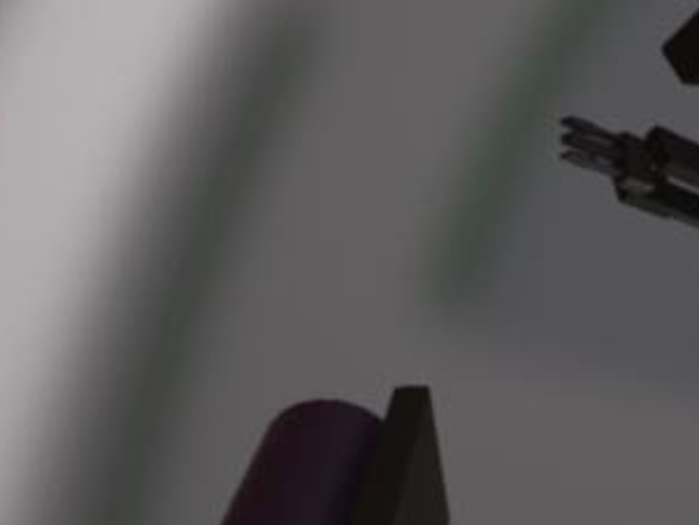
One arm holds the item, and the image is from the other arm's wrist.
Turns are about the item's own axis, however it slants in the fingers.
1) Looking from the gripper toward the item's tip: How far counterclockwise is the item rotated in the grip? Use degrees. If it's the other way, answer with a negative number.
+18.2

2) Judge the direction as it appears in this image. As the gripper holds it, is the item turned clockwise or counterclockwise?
clockwise

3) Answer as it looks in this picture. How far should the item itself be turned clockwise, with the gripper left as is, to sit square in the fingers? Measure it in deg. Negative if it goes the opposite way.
-18.2

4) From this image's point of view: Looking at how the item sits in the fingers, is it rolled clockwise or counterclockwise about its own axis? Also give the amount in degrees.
clockwise, 18.2 degrees
